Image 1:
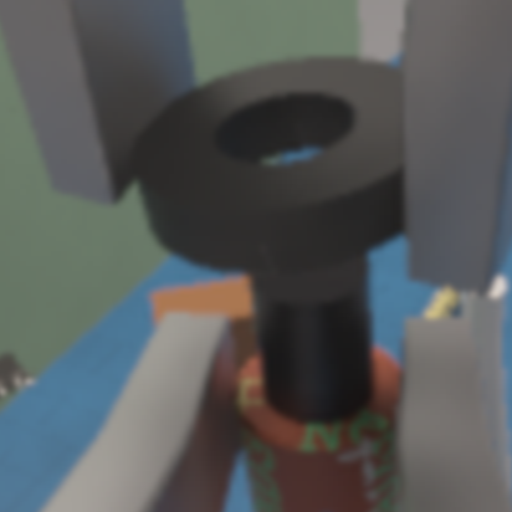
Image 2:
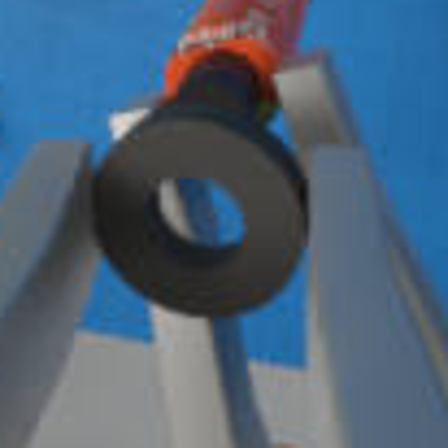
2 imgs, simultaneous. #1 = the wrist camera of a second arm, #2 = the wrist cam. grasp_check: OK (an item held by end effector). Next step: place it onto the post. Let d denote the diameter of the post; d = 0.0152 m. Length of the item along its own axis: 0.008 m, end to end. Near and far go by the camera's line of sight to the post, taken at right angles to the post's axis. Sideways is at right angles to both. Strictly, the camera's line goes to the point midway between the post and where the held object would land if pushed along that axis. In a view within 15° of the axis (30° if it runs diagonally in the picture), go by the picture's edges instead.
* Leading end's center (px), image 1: (296, 187)
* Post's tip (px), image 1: (308, 266)
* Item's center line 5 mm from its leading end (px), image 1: (289, 148)
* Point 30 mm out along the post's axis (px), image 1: (291, 46)
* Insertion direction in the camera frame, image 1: [0.00, 0.87, 0.49]
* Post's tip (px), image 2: (206, 124)
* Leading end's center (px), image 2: (207, 202)
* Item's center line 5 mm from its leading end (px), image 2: (198, 216)
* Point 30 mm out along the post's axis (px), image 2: (172, 200)
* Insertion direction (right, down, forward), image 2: [0.06, -0.22, 0.97]
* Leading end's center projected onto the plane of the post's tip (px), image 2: (222, 161)
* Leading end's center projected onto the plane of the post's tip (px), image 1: (306, 303)

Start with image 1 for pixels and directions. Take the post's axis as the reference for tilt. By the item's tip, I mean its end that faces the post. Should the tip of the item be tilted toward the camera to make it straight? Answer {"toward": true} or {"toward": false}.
{"toward": false}

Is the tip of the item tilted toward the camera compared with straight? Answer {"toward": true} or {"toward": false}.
{"toward": true}

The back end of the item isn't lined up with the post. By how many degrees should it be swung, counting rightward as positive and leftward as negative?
+5°

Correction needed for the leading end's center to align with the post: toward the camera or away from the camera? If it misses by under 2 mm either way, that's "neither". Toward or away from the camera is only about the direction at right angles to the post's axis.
Away

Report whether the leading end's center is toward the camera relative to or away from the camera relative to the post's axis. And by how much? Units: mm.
Toward, 7.2 mm
